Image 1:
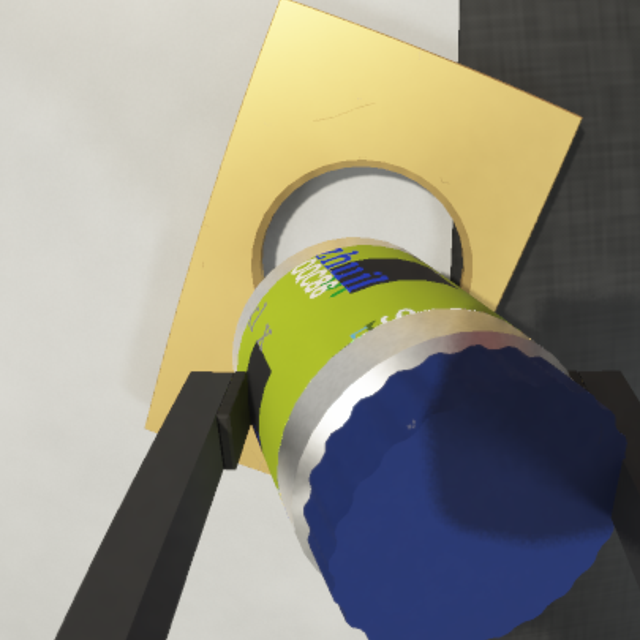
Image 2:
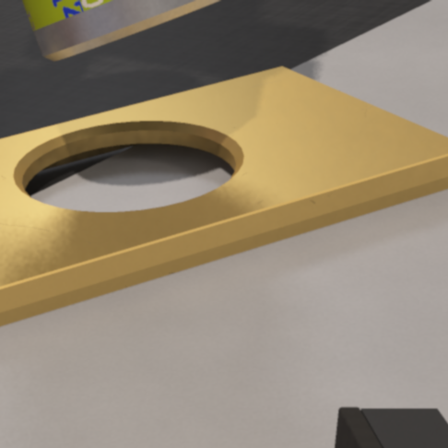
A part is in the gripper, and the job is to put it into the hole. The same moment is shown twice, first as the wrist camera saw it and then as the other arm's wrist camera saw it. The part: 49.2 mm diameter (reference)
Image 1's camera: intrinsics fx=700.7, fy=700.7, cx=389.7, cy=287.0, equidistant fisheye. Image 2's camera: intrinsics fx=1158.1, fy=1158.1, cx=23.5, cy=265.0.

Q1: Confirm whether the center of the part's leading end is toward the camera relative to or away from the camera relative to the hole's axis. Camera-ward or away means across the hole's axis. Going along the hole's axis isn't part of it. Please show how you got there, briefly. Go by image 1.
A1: Image 1: leading end at x=343, y=345, hole at x=361, y=270
Image 2: leading end at x=142, y=27, hole at x=127, y=162
Let g be the gap along the axis, d the offset away from image 1's camera, and s the offset to the right in image 1
s ≈ -1.6 mm
In image 1 it looks 16.5 mm out along the axis: 0.31 g + 0.95 d + 0.01 s = 16.5
In image 2 it looks 31.5 mm out along the axis: 0.92 g + 0.23 d + 0.3 s = 31.5
Solving: g = 33.1 mm, d = 6.6 mm
Final answer: Away
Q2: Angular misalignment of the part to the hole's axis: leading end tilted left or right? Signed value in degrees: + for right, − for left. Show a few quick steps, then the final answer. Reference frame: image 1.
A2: Leading end at x=343, y=345
50 mm back along its center line: x=440, y=469
If it were straight, that would be at x=324, y=478
The difference has a component of 115.2 px right
At about 6.51 px/mm, that's 115.2 / 6.51 = 17.7 mm
Its back end leans asin(17.7 / 50) = 21° that way, so its leading end points left
Final answer: -21
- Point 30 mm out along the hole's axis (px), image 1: x=356, y=313
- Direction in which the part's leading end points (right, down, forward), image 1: [-0.36, -0.32, 0.88]
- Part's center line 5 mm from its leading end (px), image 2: x=135, y=7
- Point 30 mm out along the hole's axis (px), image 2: x=117, y=46
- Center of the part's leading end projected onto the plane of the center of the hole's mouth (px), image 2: x=151, y=155
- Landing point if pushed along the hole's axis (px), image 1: x=351, y=294
